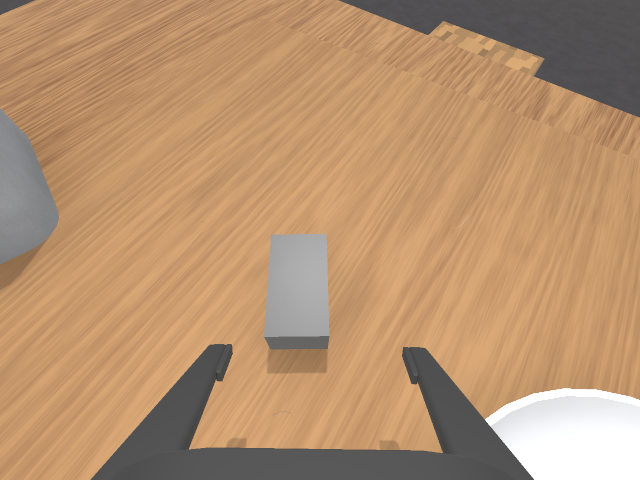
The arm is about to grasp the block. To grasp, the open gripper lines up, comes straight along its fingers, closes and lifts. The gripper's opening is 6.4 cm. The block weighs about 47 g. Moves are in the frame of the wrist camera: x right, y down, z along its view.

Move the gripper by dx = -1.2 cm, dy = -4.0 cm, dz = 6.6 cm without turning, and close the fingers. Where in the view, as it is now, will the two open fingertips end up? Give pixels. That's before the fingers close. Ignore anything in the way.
(242, 240) and (353, 242)

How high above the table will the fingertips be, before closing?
2.7 cm

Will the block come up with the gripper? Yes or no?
Yes

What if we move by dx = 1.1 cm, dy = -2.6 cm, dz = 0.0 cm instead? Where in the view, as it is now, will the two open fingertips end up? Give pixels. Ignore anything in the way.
(262, 279) and (431, 282)
